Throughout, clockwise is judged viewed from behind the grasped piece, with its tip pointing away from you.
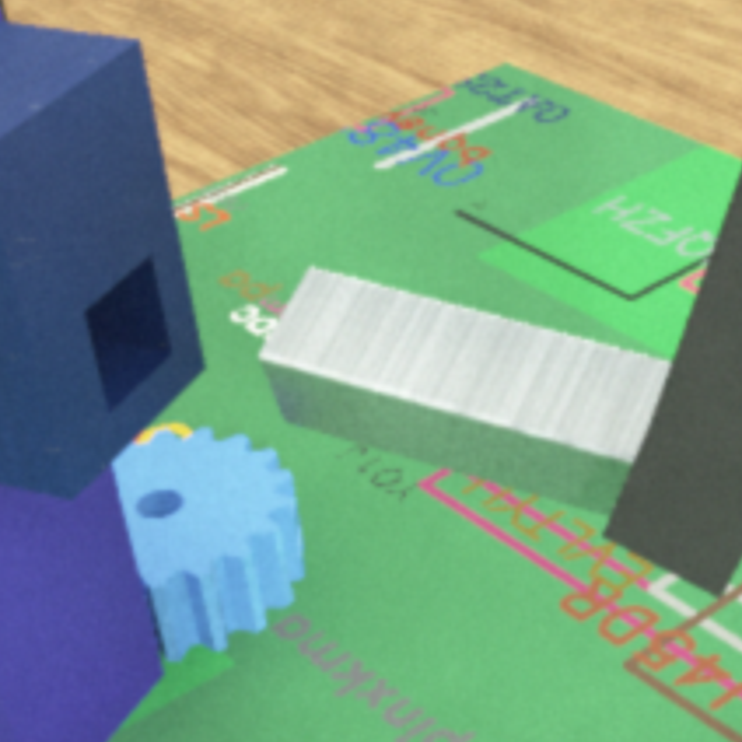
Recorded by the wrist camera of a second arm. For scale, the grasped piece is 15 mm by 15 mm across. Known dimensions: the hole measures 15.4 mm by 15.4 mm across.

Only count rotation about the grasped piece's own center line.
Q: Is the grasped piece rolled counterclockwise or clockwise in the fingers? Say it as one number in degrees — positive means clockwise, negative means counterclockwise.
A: -20
